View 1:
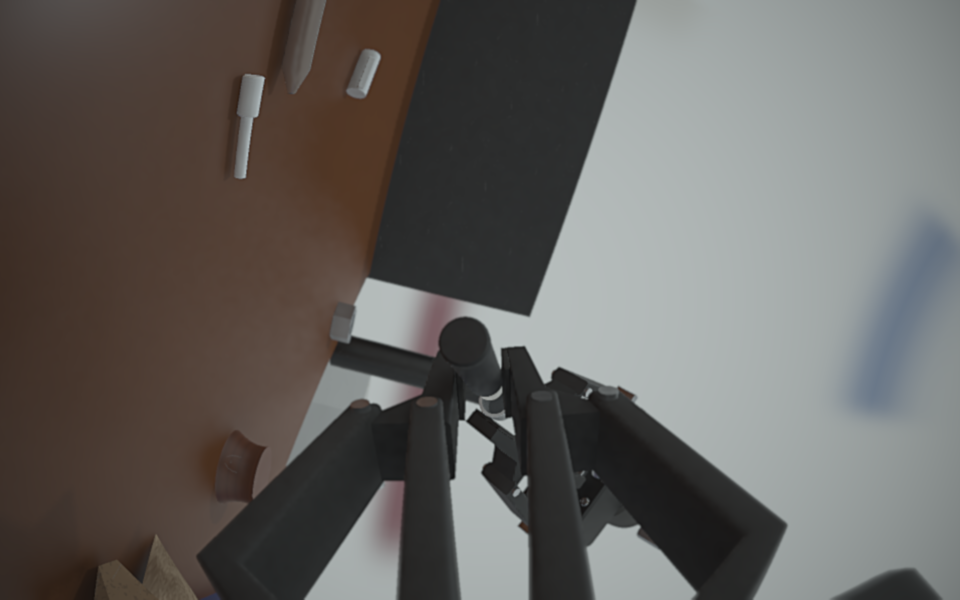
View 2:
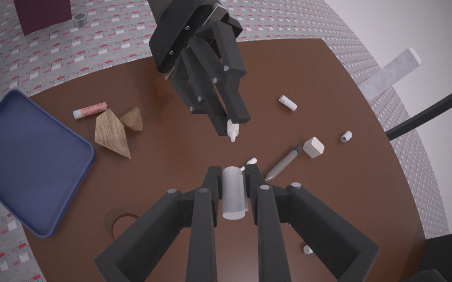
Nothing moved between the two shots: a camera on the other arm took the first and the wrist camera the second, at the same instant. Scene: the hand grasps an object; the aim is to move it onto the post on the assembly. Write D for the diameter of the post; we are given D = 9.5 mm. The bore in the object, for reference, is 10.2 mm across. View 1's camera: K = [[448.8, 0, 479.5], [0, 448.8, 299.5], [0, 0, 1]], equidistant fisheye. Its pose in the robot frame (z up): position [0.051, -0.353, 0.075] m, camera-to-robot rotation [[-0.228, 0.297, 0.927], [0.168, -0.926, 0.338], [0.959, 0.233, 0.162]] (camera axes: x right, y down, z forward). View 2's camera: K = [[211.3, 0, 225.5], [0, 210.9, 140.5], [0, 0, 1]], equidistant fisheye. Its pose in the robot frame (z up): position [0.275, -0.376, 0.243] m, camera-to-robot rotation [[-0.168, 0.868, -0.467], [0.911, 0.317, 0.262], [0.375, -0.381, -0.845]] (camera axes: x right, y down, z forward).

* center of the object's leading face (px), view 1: (494, 401)
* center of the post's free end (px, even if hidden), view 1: (492, 391)
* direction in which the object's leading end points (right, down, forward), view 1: [-0.12, -0.31, -0.94]
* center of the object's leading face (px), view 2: (231, 172)
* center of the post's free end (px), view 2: (232, 140)
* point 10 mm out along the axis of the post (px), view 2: (232, 150)
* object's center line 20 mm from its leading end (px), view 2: (233, 198)
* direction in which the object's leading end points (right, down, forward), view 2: [-0.02, -0.70, 0.71]
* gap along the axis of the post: 29 mm
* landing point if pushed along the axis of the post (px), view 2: (232, 142)
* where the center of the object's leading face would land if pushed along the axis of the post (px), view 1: (487, 389)
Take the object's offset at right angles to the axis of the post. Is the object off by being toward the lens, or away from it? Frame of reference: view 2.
Away from the lens, 2 mm.
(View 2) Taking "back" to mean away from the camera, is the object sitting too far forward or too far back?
too far back
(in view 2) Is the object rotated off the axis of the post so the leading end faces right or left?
left
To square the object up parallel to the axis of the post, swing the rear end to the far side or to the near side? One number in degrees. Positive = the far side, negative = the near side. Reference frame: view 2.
-2
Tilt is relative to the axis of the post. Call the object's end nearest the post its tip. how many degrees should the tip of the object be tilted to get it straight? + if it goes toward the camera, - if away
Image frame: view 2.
-2°
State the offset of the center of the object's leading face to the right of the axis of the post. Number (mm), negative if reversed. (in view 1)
-2
